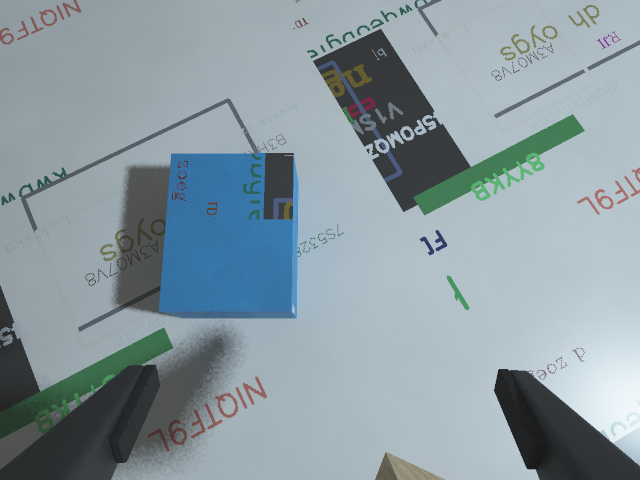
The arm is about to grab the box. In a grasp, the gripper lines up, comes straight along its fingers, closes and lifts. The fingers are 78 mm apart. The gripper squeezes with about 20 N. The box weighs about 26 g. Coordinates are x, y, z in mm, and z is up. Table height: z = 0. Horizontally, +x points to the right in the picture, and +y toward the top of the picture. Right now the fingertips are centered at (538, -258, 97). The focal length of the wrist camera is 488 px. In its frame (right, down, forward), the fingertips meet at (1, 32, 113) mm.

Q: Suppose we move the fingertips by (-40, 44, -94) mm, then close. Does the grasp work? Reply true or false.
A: true
